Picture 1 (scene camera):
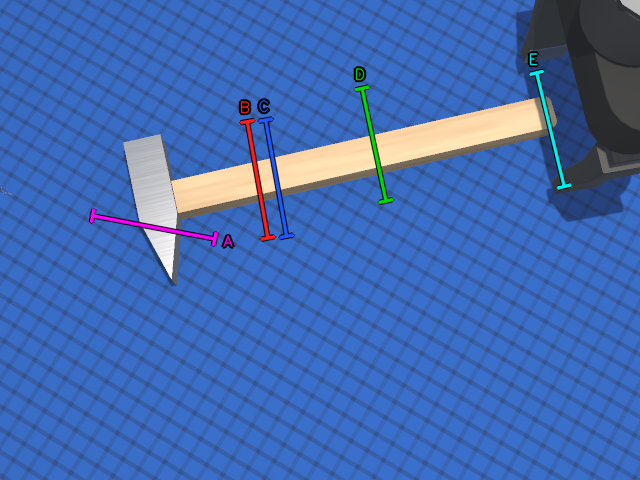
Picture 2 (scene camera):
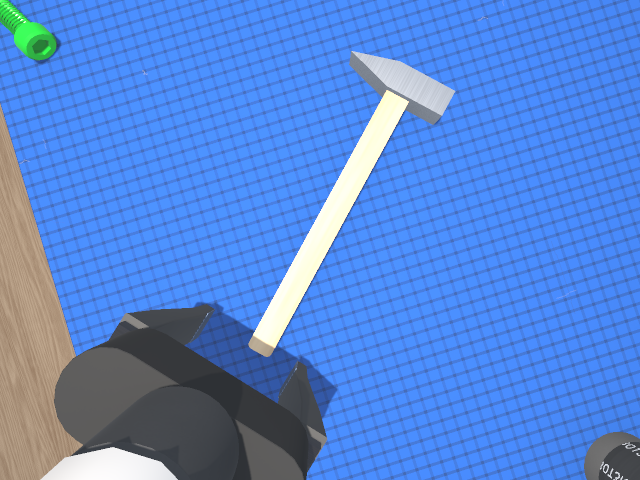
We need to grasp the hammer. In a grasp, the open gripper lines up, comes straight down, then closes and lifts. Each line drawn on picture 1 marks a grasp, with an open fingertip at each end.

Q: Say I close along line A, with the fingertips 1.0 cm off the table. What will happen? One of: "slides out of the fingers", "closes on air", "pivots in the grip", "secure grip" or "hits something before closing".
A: secure grip
